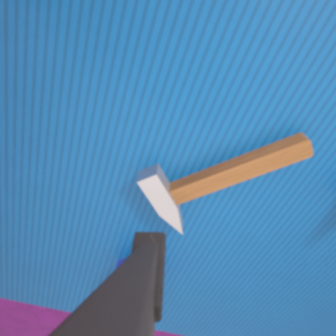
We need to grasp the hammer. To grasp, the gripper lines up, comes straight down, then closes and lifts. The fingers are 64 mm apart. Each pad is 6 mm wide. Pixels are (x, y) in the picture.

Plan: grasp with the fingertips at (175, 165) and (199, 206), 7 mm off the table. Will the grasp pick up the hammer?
Yes
